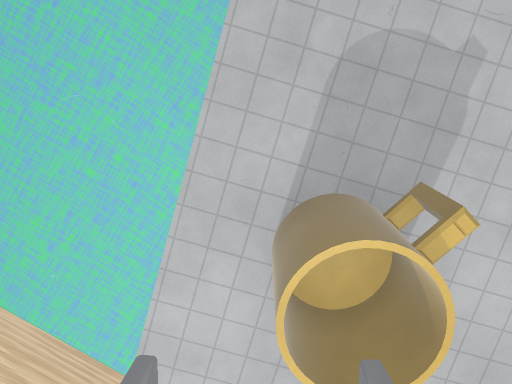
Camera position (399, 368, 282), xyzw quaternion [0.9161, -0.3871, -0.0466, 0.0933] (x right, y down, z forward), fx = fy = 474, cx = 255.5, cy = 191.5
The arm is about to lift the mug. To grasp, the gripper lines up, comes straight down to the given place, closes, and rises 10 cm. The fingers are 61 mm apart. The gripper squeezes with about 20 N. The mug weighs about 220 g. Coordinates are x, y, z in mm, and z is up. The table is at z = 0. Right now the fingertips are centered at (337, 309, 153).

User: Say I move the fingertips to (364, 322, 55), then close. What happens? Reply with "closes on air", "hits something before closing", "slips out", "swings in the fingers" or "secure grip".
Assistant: hits something before closing
